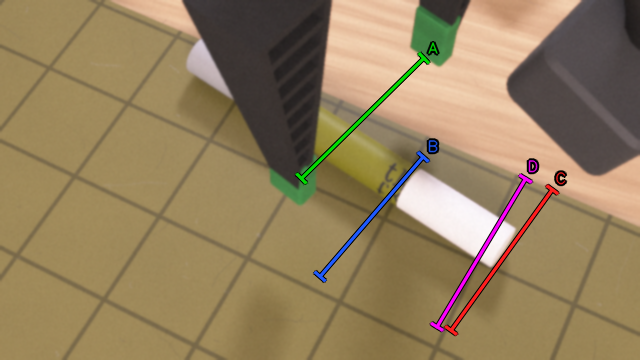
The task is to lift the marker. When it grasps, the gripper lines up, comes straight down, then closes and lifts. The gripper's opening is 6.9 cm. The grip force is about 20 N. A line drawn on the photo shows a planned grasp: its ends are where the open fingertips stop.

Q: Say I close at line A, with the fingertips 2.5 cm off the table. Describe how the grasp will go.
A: The fingers miss it, and close on air.
